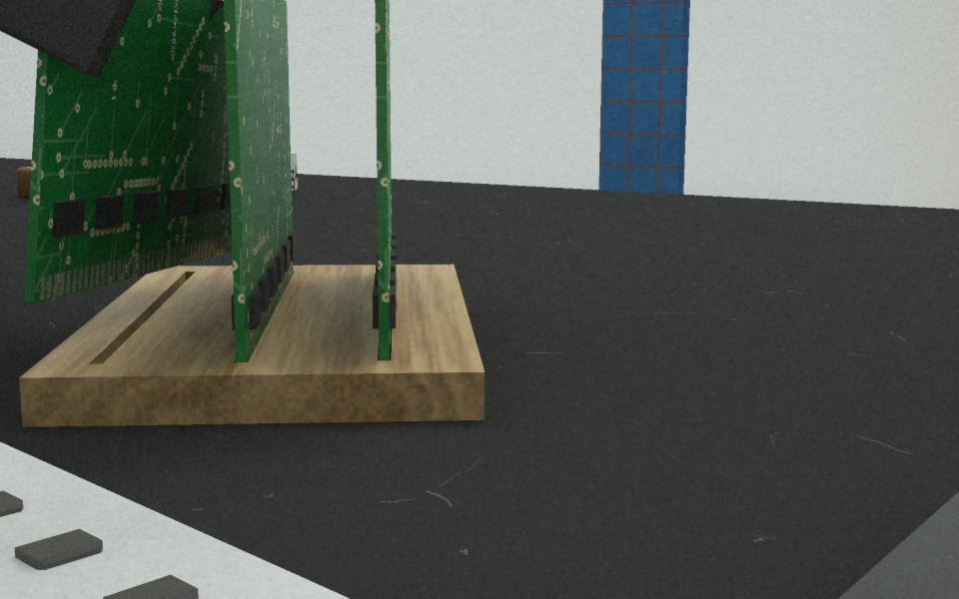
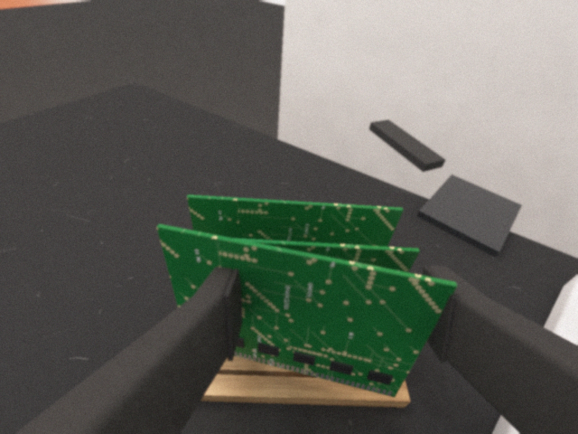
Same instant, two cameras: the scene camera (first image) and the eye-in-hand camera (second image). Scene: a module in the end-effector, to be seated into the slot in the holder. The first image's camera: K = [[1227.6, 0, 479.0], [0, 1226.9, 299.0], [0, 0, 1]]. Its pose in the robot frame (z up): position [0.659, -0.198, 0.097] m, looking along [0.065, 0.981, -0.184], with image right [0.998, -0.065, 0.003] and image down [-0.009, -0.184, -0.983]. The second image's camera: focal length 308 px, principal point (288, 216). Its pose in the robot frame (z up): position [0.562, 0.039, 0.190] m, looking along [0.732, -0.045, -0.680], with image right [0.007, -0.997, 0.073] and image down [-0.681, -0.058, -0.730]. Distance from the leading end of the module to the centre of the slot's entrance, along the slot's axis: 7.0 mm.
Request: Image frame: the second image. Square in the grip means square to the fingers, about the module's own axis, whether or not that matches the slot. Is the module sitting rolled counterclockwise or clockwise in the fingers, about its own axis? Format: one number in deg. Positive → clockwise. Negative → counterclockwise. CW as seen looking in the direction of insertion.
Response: 13
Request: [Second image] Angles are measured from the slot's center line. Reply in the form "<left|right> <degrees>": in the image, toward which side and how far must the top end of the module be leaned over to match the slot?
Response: right 2
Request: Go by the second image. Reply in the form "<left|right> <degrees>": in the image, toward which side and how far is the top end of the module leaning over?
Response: left 2
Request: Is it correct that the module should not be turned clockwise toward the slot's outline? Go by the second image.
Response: Yes
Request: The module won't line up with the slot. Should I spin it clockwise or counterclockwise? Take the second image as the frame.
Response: Spin it 13° counterclockwise.
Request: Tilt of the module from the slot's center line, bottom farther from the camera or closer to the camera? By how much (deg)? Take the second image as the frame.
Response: Closer, 6°
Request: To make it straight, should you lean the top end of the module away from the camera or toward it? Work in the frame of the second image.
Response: toward
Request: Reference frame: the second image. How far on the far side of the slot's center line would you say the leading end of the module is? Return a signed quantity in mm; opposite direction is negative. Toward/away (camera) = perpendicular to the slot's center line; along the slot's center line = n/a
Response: -0.1
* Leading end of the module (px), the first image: (149, 272)
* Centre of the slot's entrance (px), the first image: (151, 309)
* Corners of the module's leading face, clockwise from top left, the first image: (30, 301), (226, 250), (233, 251), (40, 302)
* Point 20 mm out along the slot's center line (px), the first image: (146, 202)
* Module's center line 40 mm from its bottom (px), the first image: (165, 54)
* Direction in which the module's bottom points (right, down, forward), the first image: [-0.11, 0.98, 0.15]
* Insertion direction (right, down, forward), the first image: [0.00, 0.98, 0.18]
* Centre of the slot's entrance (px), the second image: (285, 374)
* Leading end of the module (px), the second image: (286, 367)
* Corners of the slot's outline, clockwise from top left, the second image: (186, 368), (382, 375), (383, 380), (185, 373)
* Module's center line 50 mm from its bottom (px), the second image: (292, 286)
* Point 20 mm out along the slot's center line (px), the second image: (289, 354)
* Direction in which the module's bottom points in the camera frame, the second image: [-0.05, 0.80, 0.60]
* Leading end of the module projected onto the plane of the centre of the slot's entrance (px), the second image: (285, 374)
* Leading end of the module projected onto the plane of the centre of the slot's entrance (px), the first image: (151, 309)
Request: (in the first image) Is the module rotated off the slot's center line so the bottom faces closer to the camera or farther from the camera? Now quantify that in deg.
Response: 0°
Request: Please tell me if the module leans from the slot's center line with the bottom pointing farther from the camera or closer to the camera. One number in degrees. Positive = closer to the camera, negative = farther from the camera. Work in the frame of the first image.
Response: 0
